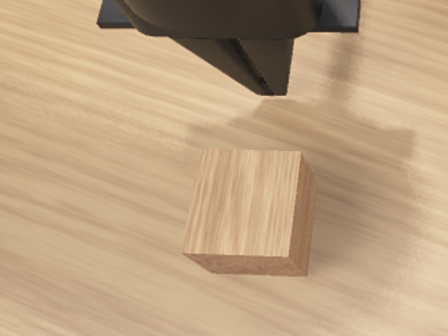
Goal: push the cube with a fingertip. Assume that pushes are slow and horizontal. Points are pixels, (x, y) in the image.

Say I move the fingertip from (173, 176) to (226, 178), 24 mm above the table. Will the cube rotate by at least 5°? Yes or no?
Yes
